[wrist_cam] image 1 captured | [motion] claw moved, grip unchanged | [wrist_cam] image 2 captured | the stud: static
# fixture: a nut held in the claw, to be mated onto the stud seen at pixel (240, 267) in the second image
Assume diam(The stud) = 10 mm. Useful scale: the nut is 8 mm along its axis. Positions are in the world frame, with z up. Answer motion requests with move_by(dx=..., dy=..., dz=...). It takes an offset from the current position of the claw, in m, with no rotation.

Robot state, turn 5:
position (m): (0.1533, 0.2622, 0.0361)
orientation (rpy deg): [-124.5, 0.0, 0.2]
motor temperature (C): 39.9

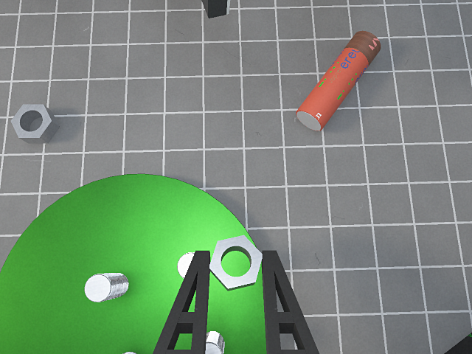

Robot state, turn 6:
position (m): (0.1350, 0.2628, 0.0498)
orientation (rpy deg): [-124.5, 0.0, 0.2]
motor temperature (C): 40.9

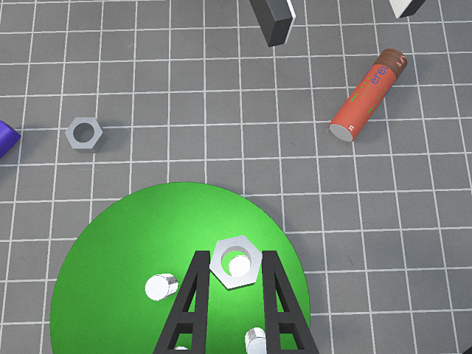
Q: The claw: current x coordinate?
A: 0.1350
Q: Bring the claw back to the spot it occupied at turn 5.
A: move_by(dx=0.0183, dy=-0.0006, dz=-0.0137)
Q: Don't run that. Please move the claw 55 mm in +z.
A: move_by(dx=0.0000, dy=0.0000, dz=0.0550)
